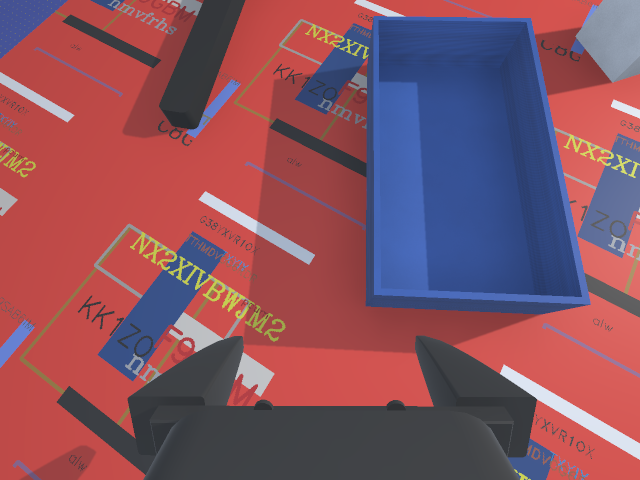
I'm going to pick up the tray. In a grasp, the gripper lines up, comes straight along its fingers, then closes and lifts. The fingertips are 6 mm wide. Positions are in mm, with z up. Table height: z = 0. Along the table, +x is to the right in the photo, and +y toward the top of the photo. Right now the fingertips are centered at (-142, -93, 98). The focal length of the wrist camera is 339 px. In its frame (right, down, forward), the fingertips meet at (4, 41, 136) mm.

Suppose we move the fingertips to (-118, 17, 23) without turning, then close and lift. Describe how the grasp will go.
It's held firmly, and lifts cleanly.

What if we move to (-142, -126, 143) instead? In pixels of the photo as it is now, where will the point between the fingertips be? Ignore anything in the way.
(329, 472)

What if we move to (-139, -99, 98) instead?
(334, 357)
